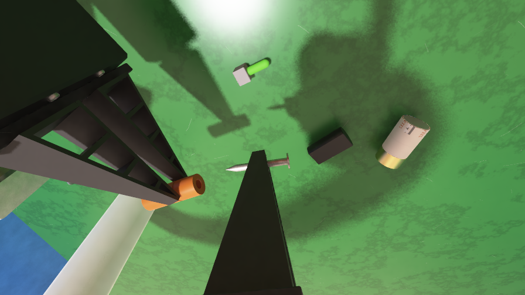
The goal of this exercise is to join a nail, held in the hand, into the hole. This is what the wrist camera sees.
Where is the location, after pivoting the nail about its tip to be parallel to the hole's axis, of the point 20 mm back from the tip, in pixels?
(253, 160)

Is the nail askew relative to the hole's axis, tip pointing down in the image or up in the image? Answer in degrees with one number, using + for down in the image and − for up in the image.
-10

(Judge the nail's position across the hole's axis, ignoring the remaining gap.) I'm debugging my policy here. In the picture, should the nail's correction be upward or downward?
Downward

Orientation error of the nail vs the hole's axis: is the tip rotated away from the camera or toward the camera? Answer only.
Toward

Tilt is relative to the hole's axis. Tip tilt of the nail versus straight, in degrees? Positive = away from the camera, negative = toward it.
-7°

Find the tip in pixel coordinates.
(226, 169)

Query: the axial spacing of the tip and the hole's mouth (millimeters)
22

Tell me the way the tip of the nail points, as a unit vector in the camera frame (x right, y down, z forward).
[-0.98, 0.15, 0.13]

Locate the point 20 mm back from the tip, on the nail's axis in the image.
(256, 165)

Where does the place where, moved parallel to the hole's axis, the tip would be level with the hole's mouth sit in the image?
(197, 179)

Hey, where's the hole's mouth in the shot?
(199, 184)
